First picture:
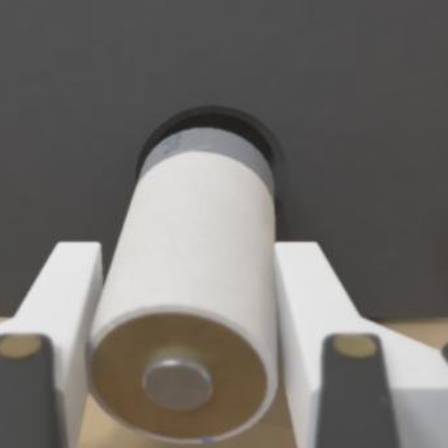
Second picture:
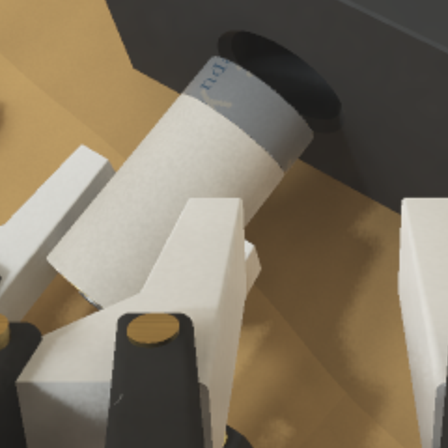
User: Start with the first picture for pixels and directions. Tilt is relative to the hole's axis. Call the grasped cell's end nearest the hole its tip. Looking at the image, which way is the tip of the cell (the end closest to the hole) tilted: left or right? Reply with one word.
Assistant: right
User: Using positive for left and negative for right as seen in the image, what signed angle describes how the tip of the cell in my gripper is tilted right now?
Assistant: -6°
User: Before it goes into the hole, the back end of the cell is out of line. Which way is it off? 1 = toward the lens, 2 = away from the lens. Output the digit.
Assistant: 2
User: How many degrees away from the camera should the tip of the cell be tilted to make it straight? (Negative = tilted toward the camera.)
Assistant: 8°
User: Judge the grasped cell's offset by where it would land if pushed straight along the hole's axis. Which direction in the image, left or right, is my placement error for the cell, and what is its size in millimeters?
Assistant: Left, 1 mm
